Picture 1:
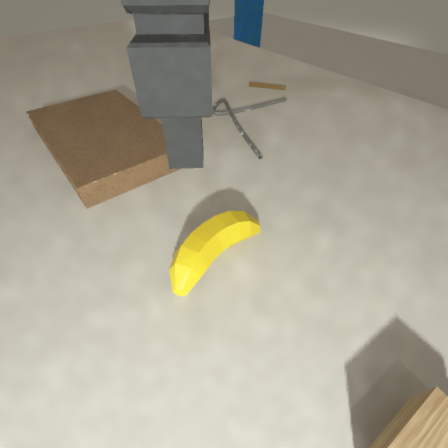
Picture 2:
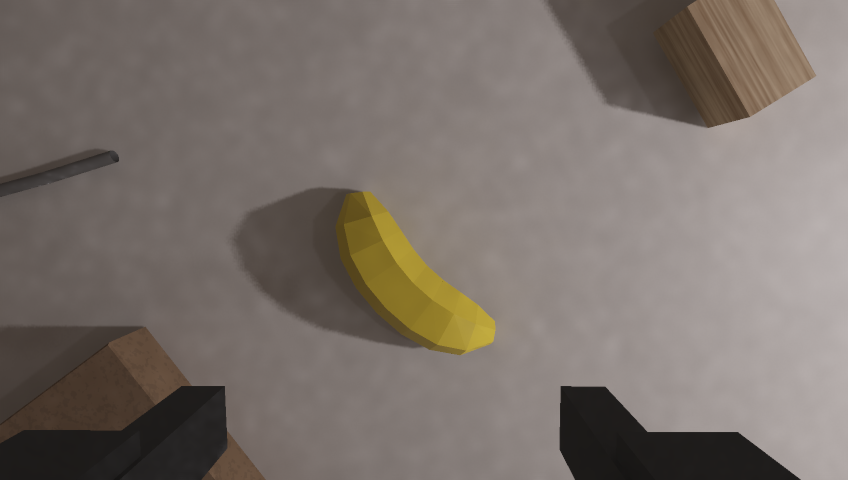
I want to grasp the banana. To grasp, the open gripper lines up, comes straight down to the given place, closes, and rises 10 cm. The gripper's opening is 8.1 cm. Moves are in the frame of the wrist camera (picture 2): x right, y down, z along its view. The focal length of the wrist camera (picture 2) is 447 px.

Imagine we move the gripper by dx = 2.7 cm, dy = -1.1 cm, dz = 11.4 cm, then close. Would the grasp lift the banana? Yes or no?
No
